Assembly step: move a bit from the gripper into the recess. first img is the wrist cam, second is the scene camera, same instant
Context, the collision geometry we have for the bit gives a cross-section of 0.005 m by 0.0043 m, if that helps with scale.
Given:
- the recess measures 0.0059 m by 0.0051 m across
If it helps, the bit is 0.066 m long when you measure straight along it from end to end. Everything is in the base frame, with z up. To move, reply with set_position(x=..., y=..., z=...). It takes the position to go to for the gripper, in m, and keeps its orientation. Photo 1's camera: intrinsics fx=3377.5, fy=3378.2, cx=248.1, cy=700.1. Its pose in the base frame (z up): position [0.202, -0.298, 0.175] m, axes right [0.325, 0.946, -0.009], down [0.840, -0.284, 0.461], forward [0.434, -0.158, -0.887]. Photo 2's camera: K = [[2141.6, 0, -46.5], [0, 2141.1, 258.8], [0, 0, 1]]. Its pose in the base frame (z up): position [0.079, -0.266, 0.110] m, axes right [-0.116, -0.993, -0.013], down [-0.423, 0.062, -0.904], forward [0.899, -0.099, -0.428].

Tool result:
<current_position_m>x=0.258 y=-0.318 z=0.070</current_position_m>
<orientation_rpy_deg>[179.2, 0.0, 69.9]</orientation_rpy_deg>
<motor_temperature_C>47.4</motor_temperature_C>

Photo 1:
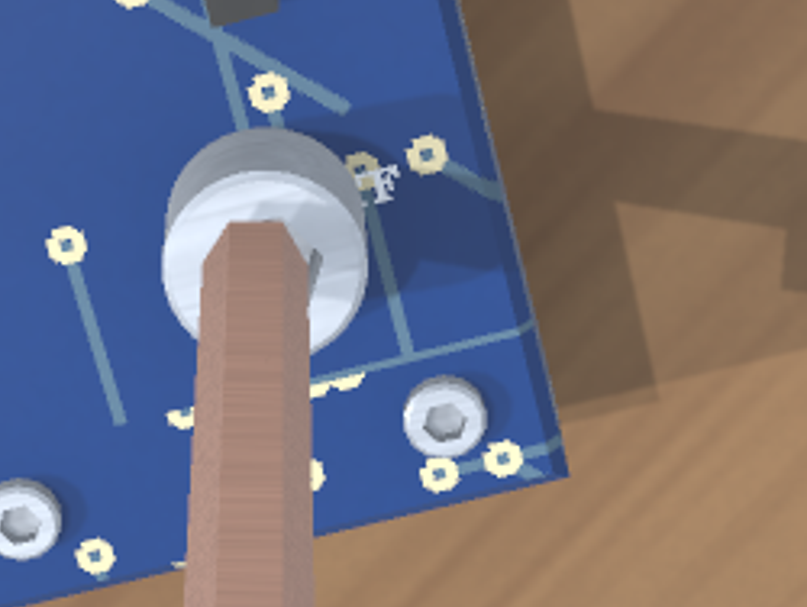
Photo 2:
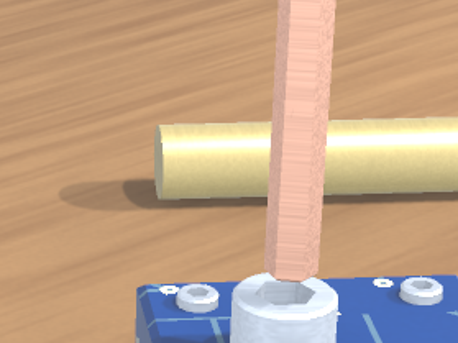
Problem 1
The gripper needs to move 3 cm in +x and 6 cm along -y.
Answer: set_position(x=0.288, y=-0.378, z=0.070)
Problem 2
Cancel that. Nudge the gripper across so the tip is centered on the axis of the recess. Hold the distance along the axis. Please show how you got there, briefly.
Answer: Now at x=0.258 y=-0.318 z=0.070
Move by x=0.002 y=0.000 z=0.000
x: 0.258 + 0.002 = 0.260
y: -0.318 + 0.000 = -0.318
z: 0.070 + 0.000 = 0.070
=> set_position(x=0.260, y=-0.318, z=0.070)
